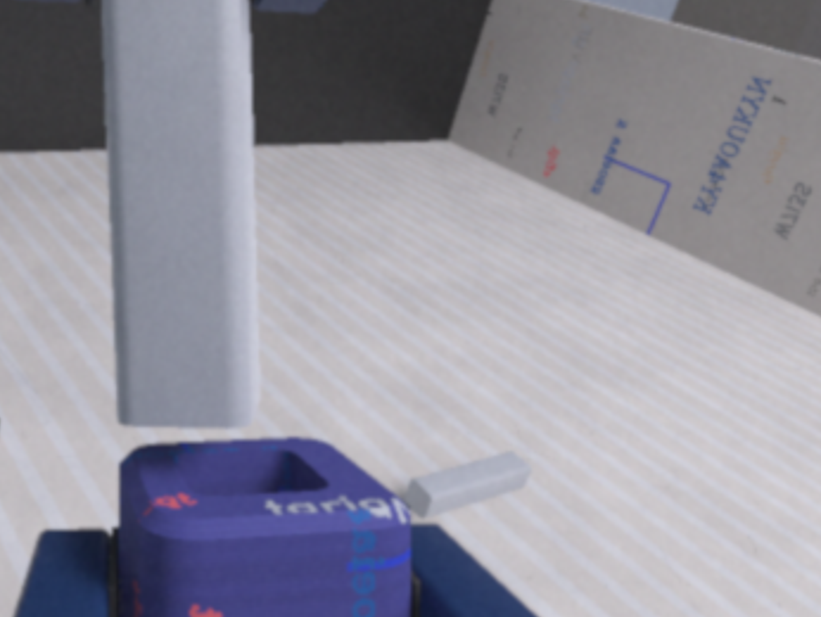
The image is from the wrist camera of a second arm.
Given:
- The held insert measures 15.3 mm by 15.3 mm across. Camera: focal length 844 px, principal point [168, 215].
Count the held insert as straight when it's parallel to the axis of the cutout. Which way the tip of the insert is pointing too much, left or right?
It points too much to the right.
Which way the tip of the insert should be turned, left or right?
It should be turned to the left.
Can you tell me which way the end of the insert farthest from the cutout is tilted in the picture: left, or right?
Left
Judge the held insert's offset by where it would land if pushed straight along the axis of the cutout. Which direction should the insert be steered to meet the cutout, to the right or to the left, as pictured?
It should be steered to the right.
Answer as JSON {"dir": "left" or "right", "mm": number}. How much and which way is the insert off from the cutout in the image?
{"dir": "left", "mm": 6.5}
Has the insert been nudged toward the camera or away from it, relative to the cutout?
Away from it
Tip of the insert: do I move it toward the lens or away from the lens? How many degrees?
Toward the lens, 2°
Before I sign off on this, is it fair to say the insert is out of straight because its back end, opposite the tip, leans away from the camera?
No
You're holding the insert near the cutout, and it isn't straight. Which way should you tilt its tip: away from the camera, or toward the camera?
toward
